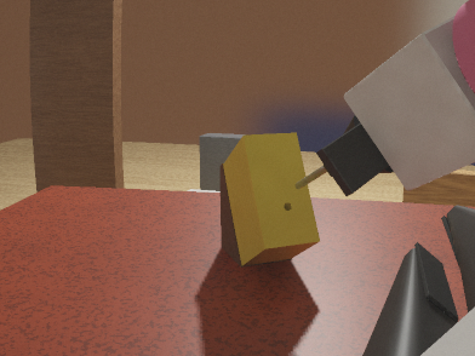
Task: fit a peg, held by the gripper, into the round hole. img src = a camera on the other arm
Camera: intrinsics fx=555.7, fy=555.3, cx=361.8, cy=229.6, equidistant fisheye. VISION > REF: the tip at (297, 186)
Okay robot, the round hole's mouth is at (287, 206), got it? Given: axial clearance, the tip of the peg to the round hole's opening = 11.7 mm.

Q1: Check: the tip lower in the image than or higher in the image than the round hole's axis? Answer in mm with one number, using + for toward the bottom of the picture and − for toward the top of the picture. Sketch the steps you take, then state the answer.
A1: Tip at (297, 186), round hole at (287, 206)
Gap along the axis ≈ 11.7 mm
Pushed straight in, it lands at (291, 192)
Its miss has a component of 14.9 px toward the top of the picture
Scale that way ≈ 1.5 px/mm
Offset = 14.9 / 1.5 = 9.9 mm
Final answer: -9.9
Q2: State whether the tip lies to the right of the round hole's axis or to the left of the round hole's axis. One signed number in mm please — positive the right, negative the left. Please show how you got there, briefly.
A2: Tip at (297, 186), round hole at (287, 206)
Gap along the axis ≈ 11.7 mm
Pushed straight in, it lands at (291, 192)
Its miss has a component of 2.6 px to the right
Scale that way ≈ 1.51 px/mm
Offset = 2.6 / 1.51 = 1.7 mm
Final answer: +1.7
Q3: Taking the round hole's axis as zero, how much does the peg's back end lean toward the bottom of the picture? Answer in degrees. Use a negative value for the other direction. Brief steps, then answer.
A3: Tip at (297, 186)
30 mm back along its center line: (319, 171)
If it were straight, that would be at (317, 168)
The difference has a component of 2.6 px toward the bottom of the picture
At about 1.62 px/mm, that's 2.6 / 1.62 = 1.6 mm
Its back end leans asin(1.6 / 30) = 3° that way, so its tip points toward the top of the picture
Final answer: +3
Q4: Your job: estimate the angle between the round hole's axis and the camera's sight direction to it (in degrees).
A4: 27°
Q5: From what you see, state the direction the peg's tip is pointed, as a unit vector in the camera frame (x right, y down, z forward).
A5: [-0.51, 0.20, 0.84]
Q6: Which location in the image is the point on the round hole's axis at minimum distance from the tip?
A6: (294, 201)
